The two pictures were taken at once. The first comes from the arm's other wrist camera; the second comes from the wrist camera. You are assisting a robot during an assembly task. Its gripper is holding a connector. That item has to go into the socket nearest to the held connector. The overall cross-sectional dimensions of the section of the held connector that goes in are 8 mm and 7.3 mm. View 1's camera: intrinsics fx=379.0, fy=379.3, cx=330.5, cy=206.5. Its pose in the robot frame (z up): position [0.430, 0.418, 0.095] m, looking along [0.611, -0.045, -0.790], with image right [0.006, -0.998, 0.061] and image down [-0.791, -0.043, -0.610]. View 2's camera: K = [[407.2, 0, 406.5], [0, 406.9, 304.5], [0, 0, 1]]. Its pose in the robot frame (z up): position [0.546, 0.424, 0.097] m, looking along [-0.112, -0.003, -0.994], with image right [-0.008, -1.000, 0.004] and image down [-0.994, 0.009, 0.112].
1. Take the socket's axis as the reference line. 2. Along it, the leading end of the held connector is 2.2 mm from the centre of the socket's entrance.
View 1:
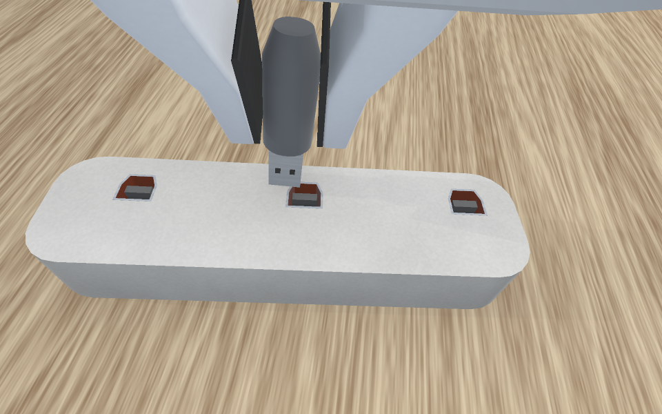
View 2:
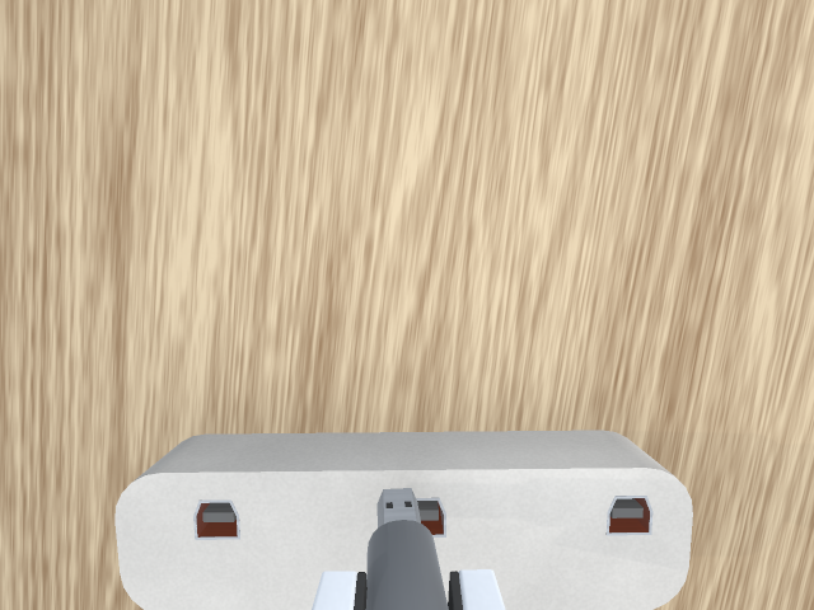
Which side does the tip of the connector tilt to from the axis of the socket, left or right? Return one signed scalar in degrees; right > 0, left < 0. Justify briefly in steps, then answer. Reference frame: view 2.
Tip at [397, 505]
20 mm back along its center line: [404, 583]
If it were straight, that would be at [394, 584]
The difference has a component of 9.6 px right
At about 6.6 px/mm, that's 9.6 / 6.6 = 1.5 mm
Its back end leans asin(1.5 / 20) = 4° that way, so its tip points left
Answer: -4
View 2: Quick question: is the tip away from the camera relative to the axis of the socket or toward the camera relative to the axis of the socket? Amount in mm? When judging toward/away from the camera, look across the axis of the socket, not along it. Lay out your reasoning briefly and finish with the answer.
View 2: tip at [397, 505], socket at [423, 517]
View 1: tip at [285, 176], socket at [304, 194]
Let g be the gap along the axis, d the offset away from view 2's camera, and s the offset to the right in view 2
s ≈ -5.3 mm
In view 2 it looks -2.5 mm out along the axis: 0.56 g + 0.83 d + 0.04 s = -2.5
In view 1 it looks 4.8 mm out along the axis: 0.64 g - 0.77 d - 0.02 s = 4.8
Solving: g = 2.2 mm, d = -4.3 mm
Answer: 4.3 mm toward
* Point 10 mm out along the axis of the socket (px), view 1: [305, 168]
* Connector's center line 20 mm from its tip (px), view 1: [288, 114]
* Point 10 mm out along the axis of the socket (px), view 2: [426, 552]
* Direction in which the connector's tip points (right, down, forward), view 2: [-0.08, -0.10, 0.99]
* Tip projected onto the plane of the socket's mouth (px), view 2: [397, 498]
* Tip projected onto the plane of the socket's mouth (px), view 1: [285, 181]
